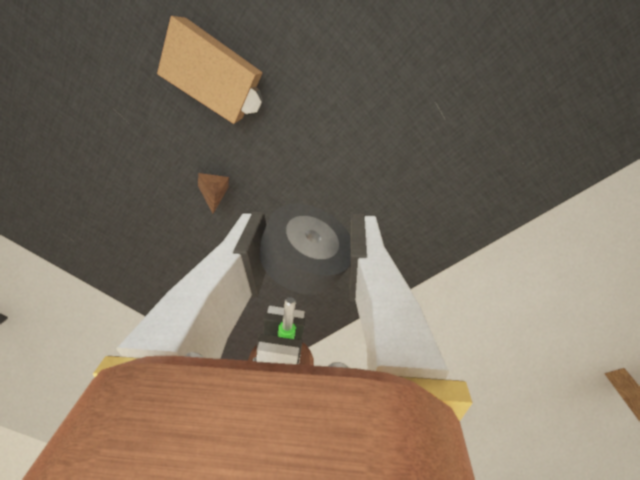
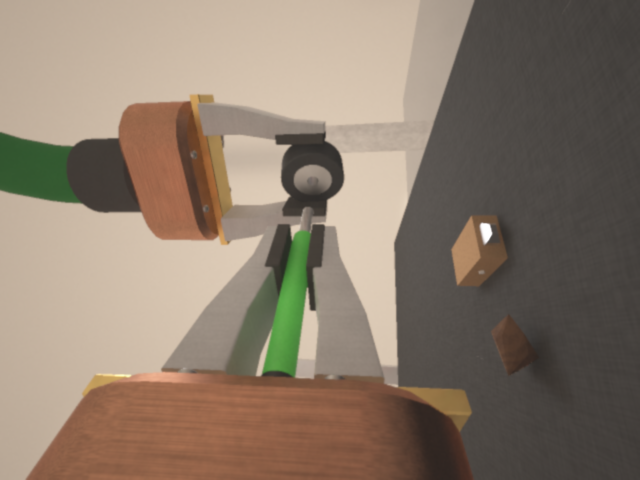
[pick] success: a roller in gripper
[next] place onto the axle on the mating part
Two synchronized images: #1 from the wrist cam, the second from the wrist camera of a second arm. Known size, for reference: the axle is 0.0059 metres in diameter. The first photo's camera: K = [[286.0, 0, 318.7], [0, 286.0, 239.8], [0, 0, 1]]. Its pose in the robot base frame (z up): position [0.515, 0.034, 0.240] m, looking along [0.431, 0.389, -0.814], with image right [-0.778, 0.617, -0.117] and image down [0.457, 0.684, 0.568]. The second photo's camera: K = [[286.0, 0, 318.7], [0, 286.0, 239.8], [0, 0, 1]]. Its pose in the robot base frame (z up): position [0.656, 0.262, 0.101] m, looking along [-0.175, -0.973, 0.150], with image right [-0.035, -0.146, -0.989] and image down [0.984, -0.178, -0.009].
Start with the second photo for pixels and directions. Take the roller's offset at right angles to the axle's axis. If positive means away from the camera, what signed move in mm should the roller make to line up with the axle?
+2.6 mm
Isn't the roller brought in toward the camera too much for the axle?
Yes
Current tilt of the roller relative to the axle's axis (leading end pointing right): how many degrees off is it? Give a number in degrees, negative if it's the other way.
+8
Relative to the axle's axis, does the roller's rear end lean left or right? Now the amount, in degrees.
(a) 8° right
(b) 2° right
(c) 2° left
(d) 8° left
d
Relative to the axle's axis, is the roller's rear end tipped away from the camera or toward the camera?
Toward
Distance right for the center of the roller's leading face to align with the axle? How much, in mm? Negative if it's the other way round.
+0.7
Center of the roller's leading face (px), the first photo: x=300, y=257
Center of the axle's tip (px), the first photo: x=290, y=300
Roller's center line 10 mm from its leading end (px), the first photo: x=308, y=244
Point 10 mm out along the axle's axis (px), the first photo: x=291, y=288
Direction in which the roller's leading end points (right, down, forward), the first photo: [-0.39, 0.64, 0.67]
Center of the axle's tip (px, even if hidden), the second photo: x=308, y=210
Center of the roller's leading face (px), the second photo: x=312, y=180
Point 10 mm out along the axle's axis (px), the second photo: x=309, y=202
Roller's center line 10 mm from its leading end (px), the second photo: x=312, y=171
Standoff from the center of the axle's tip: 33.6 mm
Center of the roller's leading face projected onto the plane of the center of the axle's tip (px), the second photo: x=307, y=206
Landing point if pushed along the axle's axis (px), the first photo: x=295, y=301
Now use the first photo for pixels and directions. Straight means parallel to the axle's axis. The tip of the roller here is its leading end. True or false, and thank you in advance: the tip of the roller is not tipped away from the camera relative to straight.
False
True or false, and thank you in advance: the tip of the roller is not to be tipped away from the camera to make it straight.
True
